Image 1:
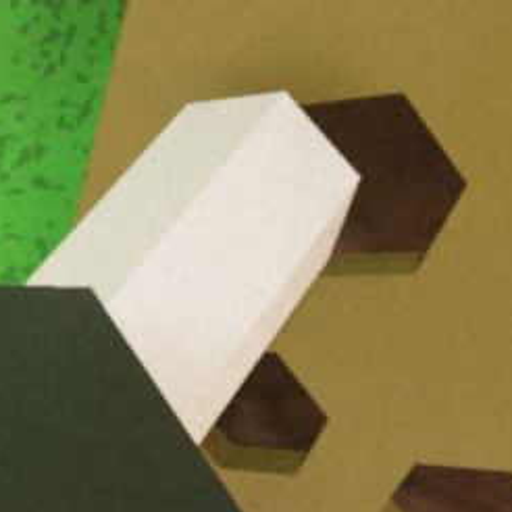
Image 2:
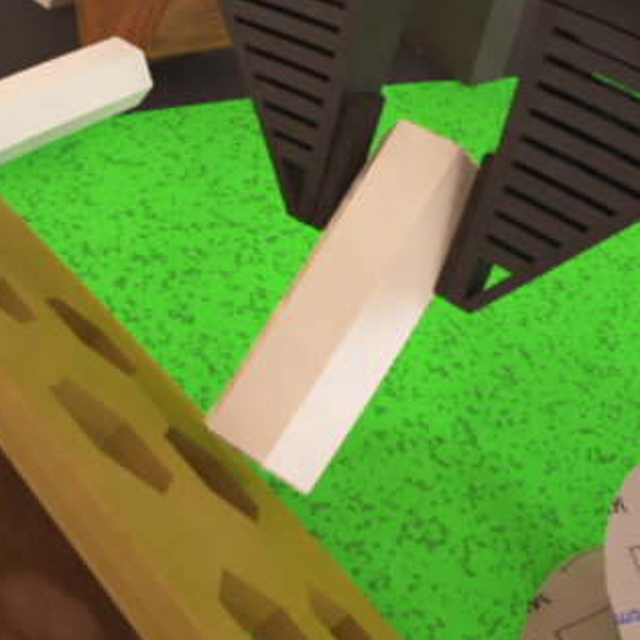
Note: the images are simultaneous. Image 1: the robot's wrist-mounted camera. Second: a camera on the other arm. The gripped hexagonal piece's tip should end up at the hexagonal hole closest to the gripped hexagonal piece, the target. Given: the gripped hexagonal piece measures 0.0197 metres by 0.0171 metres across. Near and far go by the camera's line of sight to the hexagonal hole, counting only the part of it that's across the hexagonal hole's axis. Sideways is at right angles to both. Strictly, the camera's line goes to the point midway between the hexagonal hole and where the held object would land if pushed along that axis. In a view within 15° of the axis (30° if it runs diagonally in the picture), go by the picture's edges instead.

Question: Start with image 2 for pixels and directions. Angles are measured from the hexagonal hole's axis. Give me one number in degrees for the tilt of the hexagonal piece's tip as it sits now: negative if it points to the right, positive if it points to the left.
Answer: -10°

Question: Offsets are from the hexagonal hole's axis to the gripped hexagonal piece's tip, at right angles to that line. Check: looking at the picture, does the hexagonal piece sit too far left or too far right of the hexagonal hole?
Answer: Too far right

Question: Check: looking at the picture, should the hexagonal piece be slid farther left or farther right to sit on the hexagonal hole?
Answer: Farther left

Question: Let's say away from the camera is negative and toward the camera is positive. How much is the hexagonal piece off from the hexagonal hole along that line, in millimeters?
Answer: -7.5 mm

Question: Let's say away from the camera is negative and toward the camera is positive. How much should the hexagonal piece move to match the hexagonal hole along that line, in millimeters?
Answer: +7.5 mm

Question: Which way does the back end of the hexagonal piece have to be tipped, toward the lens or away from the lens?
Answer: Toward the lens

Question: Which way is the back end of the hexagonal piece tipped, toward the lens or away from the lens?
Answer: Away from the lens

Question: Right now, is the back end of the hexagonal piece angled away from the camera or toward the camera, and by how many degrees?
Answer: Away from the camera, 7 degrees
